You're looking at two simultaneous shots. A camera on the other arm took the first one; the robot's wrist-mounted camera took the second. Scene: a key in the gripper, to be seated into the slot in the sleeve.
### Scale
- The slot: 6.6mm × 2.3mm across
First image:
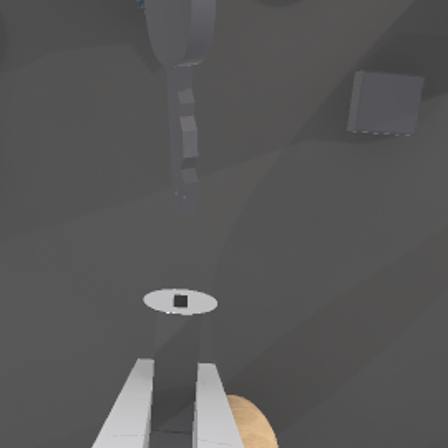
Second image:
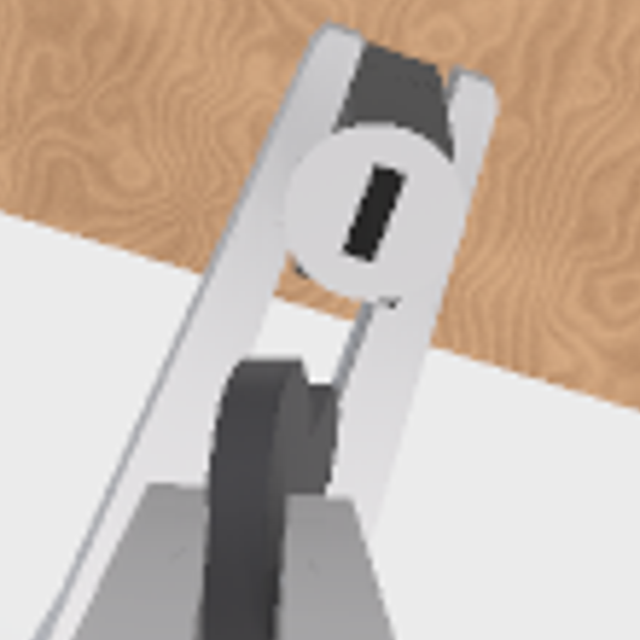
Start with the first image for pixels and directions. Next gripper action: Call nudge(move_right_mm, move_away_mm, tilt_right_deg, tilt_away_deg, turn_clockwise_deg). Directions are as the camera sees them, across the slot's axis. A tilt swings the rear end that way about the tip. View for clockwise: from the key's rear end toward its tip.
nudge(0.0, 10.2, 7, 0, 19)
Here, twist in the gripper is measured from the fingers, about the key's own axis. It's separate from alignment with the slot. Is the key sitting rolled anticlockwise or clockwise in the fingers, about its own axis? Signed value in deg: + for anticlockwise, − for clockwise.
3.6
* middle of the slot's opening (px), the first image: (180, 301)
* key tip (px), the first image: (187, 212)
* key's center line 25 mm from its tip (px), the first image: (178, 29)
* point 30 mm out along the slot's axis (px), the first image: (193, 113)
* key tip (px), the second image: (322, 421)
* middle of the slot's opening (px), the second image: (374, 213)
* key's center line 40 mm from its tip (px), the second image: (236, 615)
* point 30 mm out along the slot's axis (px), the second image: (381, 329)
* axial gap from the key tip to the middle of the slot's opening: 17 mm
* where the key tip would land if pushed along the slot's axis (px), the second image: (322, 349)
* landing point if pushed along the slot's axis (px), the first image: (179, 322)
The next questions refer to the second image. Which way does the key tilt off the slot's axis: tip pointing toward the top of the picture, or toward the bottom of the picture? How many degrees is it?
down, 2.4 degrees
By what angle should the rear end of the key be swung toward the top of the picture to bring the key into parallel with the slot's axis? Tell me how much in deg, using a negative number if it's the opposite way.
-2.4
